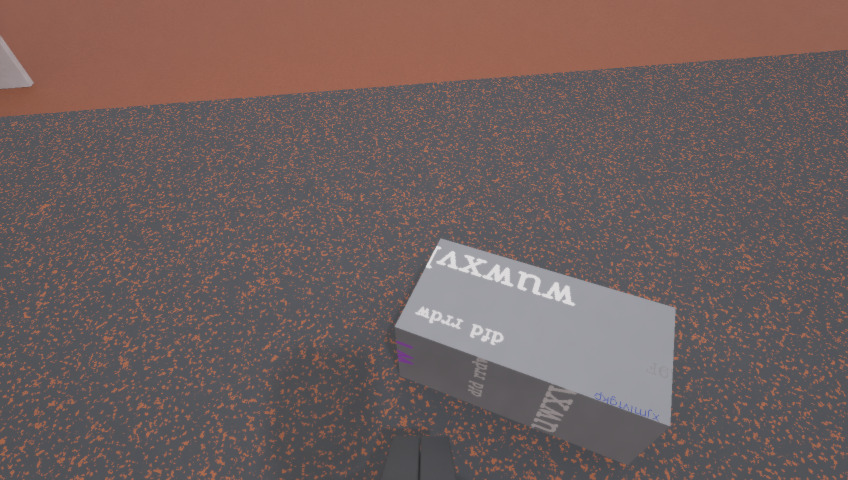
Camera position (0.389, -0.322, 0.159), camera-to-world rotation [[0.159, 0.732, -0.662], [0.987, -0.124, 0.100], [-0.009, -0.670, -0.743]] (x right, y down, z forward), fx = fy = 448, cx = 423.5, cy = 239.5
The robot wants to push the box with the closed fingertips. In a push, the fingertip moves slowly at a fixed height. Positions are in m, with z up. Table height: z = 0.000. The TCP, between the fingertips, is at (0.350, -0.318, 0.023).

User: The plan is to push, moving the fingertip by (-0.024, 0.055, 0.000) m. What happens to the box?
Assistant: It slides, and turns counterclockwise by about 25° (seen from above).

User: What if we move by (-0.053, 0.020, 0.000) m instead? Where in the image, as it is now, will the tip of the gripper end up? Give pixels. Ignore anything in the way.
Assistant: (450, 296)

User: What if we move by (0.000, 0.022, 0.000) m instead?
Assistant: (494, 443)

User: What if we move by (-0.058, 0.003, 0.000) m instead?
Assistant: (404, 291)

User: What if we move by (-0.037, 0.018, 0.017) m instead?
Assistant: (458, 306)

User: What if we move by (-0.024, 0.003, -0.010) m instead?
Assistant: (417, 389)
